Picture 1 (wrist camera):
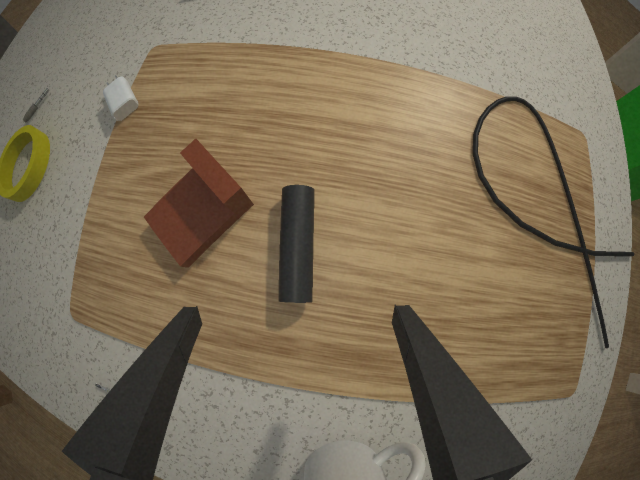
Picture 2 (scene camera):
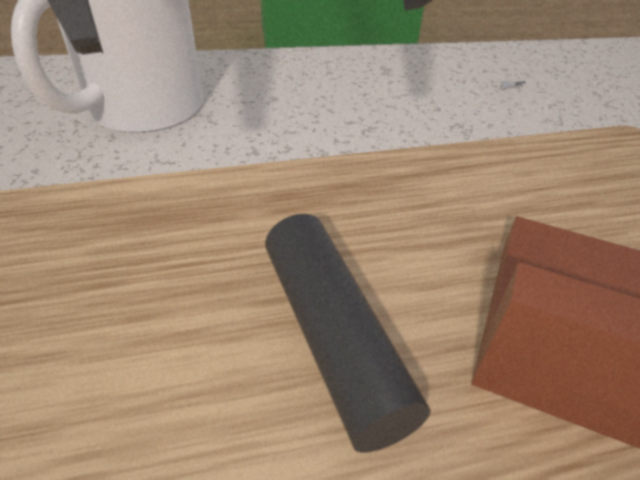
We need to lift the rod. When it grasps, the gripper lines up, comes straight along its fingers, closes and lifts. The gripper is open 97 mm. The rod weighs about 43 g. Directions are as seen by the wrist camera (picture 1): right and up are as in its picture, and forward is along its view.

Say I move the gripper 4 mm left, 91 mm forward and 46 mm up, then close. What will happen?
It's held firmly, and lifts cleanly.

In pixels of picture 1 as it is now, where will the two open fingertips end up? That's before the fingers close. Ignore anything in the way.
[237, 229] and [360, 227]

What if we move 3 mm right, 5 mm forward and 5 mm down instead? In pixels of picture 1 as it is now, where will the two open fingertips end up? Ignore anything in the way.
[209, 321] and [395, 319]

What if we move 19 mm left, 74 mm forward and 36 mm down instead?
[215, 336] and [343, 337]

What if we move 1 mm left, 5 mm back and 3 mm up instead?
[193, 310] and [393, 309]

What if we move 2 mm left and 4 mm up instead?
[195, 307] and [388, 306]
